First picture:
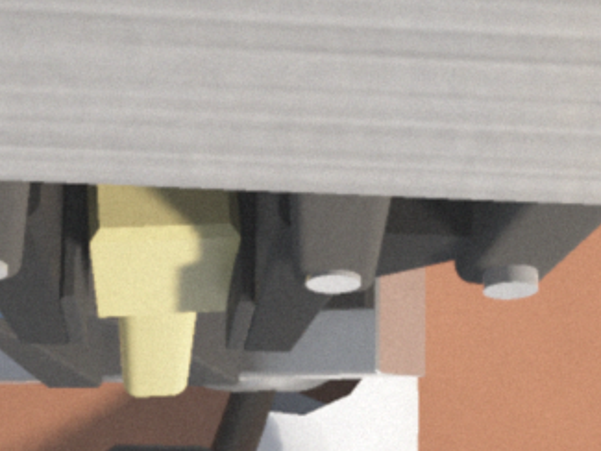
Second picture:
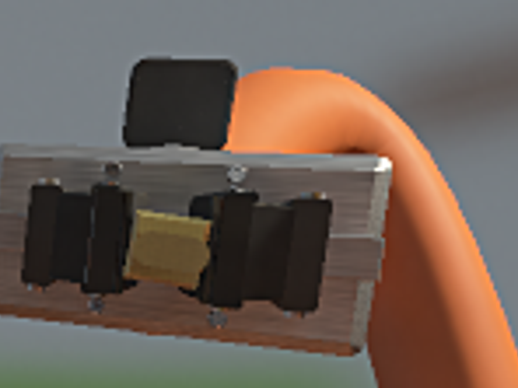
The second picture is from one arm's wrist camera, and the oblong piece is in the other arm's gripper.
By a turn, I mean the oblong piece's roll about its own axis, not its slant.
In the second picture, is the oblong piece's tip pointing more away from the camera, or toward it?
Toward
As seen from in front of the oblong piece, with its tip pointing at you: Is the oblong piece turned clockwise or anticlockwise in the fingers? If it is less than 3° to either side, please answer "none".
Clockwise
